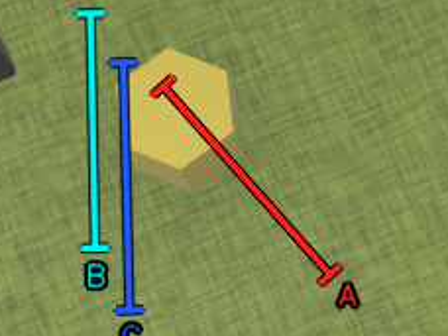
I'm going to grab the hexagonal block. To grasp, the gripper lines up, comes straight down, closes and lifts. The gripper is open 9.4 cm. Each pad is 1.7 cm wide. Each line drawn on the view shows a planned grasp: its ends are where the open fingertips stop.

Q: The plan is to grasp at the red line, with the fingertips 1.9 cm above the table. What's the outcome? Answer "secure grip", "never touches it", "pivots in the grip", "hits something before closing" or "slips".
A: hits something before closing
